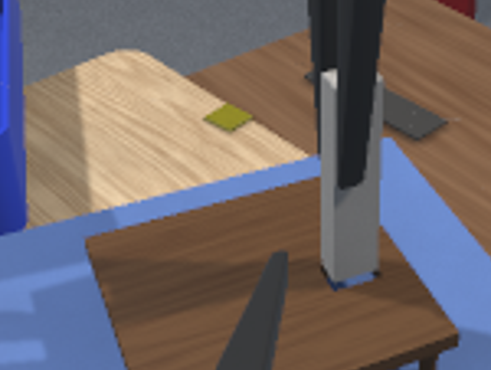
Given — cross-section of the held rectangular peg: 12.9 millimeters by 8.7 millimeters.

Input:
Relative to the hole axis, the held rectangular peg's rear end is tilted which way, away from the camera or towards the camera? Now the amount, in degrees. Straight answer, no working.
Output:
0.0°

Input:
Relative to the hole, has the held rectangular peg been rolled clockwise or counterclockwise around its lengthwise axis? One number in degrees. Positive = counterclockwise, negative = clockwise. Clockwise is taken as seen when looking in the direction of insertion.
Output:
0.0

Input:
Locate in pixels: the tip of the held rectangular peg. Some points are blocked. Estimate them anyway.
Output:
(349, 267)

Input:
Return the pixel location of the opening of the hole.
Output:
(350, 271)

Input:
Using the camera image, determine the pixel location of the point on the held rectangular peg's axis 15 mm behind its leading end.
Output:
(350, 224)

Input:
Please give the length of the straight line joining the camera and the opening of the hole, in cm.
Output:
28.3 cm

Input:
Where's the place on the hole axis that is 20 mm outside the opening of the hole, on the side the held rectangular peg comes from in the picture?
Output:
(351, 214)

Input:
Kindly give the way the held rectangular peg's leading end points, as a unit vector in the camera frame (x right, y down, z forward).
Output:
[-0.03, 0.86, 0.51]

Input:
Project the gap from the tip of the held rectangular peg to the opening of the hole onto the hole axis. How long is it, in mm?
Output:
1.4 mm

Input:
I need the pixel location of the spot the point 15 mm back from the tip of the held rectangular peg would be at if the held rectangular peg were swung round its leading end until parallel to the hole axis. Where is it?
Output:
(350, 224)

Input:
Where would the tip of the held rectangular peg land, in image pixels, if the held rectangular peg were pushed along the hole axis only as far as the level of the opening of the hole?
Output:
(349, 271)
